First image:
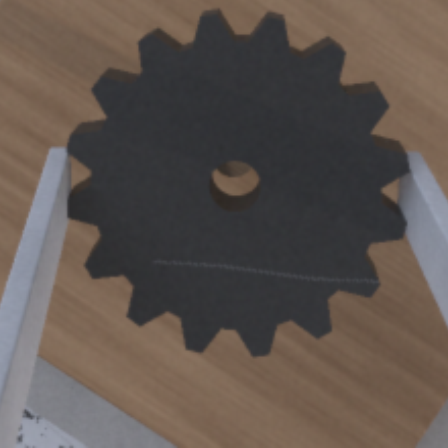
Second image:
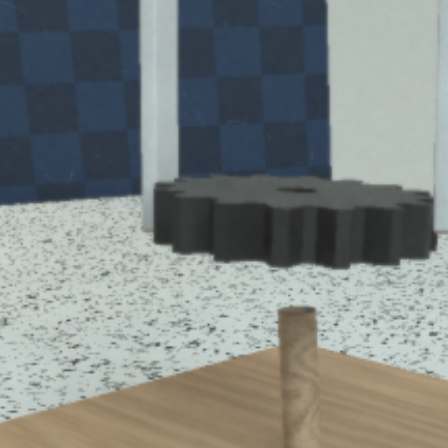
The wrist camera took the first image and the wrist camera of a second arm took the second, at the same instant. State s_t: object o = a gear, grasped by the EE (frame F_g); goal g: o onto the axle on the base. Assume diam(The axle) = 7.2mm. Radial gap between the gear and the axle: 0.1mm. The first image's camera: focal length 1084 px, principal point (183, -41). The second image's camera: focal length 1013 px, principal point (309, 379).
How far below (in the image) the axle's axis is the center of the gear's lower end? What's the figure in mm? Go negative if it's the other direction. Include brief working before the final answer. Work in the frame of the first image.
Leading end at (236, 171), axle at (233, 155)
Gap along the axis ≈ 12.4 mm
Pushed straight on, it lands at (232, 155)
Its miss has a component of 0.2 px up in the image
Scale that way ≈ 6.04 px/mm
Offset = 0.2 / 6.04 = 0.0 mm
=> 0.0
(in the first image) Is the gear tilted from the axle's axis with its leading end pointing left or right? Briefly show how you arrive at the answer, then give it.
Leading end at (236, 171)
10 mm back along its center line: (234, 187)
If it were straight, that would be at (239, 186)
The difference has a component of 5.0 px left
At about 6.93 px/mm, that's 5.0 / 6.93 = 0.7 mm
Its rear end leans asin(0.7 / 10) = 4° that way, so its leading end points right
=> right
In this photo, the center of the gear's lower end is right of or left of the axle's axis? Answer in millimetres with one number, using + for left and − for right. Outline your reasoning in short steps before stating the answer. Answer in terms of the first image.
Leading end at (236, 171), axle at (233, 155)
Gap along the axis ≈ 12.4 mm
Pushed straight on, it lands at (232, 155)
Its miss has a component of 0.7 px left
Scale that way ≈ 6.06 px/mm
Offset = 0.7 / 6.06 = 0.1 mm
=> 0.1
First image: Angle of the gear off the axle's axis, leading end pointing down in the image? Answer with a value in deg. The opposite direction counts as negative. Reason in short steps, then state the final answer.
Leading end at (236, 171)
10 mm back along its center line: (234, 187)
If it were straight, that would be at (239, 186)
The difference has a component of 1.9 px down in the image
At about 6.9 px/mm, that's 1.9 / 6.9 = 0.3 mm
Its rear end leans asin(0.3 / 10) = 2° that way, so its leading end points up in the image
=> -2
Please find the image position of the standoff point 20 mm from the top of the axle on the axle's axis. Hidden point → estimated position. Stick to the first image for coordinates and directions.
(239, 182)
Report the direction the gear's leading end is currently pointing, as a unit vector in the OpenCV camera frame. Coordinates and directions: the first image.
[0.07, -0.04, 1.00]
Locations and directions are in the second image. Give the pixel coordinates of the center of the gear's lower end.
(295, 242)
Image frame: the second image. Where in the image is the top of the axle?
(296, 310)
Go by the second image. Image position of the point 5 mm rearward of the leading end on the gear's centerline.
(296, 214)
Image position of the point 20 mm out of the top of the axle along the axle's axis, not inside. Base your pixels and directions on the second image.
(292, 200)
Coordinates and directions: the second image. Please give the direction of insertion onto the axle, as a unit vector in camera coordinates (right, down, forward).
[0.03, 0.95, 0.30]
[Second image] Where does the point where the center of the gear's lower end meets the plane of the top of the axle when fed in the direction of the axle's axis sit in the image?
(297, 310)
